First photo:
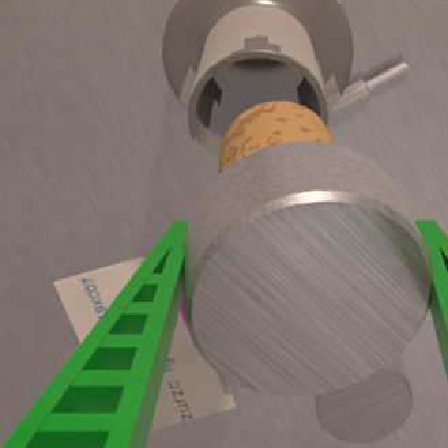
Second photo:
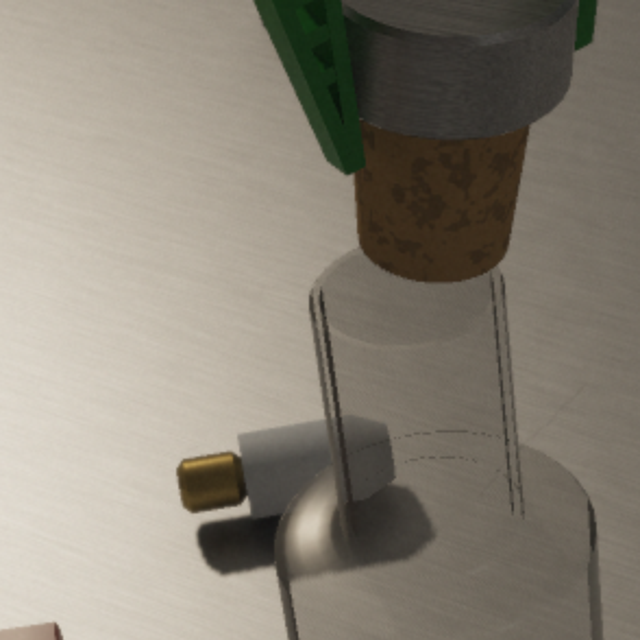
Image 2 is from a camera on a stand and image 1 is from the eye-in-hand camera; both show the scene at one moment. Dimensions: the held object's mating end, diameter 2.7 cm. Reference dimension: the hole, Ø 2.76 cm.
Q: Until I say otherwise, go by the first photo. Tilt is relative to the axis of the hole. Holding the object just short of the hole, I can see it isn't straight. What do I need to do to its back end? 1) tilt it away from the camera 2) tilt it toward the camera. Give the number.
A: 2

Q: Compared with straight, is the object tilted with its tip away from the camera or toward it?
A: It's tilted with its tip toward the camera.

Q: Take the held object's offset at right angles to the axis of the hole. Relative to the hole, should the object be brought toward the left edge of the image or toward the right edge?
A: It should be brought toward the left edge.

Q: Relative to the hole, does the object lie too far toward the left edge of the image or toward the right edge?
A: It lies too far toward the right edge.

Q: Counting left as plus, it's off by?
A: -4 mm

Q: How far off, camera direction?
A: 4 mm too far from the camera.

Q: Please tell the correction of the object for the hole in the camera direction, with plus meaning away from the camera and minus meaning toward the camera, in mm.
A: -4 mm

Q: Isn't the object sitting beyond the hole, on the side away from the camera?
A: Yes

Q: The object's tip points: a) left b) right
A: a
